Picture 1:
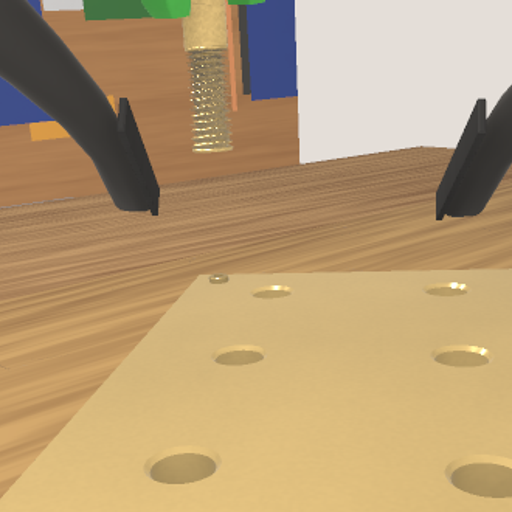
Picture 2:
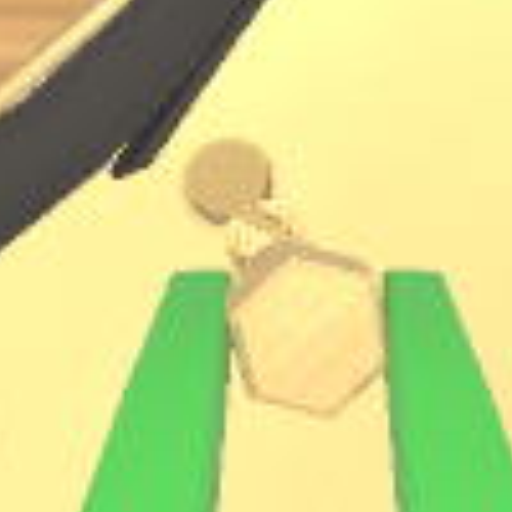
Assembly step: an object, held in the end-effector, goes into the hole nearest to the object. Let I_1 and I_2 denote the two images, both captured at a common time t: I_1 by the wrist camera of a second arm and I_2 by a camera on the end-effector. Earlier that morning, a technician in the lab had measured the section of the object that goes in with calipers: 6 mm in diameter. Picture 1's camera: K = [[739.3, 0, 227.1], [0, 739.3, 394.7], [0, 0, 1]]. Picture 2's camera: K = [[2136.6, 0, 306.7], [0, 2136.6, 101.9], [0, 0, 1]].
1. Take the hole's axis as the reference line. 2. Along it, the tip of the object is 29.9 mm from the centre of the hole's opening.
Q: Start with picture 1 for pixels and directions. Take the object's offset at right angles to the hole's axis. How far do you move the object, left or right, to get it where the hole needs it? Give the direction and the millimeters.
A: 1.6 mm right
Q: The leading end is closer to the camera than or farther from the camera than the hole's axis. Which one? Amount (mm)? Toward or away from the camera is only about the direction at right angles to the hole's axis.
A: 2.5 mm farther
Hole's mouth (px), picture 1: (239, 354)
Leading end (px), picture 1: (212, 150)
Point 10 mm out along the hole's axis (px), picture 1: (234, 291)
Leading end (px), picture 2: (264, 236)
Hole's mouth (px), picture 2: (230, 187)
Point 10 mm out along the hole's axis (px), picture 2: (239, 213)
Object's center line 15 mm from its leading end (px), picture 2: (289, 289)
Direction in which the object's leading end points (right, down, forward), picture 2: [-0.13, -0.17, 0.98]
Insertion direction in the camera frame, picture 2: [-0.11, -0.18, 0.98]
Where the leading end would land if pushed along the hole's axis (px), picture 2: (232, 154)
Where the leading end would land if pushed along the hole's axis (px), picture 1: (228, 350)
